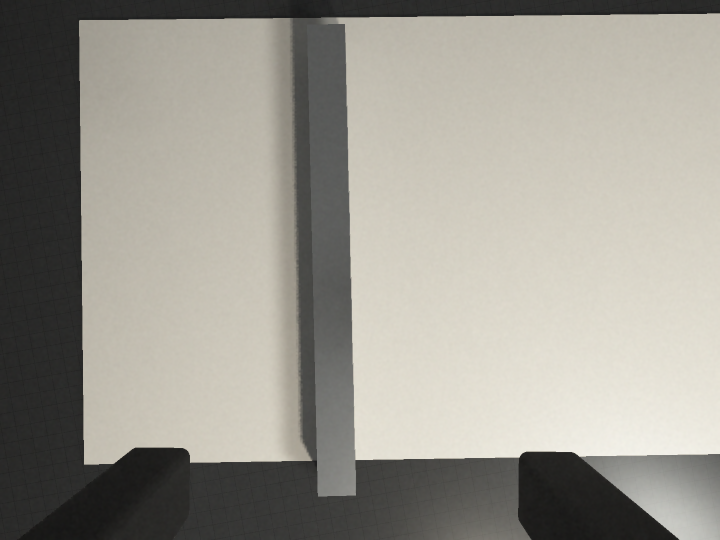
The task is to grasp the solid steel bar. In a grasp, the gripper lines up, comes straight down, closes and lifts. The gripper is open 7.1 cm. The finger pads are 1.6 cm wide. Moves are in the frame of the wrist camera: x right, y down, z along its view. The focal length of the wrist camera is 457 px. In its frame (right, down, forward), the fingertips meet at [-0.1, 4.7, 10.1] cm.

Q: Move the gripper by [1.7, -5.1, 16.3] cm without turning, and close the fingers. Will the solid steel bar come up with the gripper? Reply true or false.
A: false

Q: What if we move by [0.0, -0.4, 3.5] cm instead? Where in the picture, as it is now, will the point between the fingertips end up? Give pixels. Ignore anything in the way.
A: [355, 413]

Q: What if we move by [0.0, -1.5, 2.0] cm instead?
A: [355, 392]

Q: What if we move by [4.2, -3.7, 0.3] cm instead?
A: [541, 312]

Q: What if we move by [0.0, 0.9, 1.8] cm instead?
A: [355, 486]

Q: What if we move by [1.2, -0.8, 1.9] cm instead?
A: [401, 418]

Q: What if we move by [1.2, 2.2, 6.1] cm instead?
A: [391, 465]

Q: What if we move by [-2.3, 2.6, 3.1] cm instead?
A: [276, 523]

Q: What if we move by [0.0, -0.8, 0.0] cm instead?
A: [353, 445]
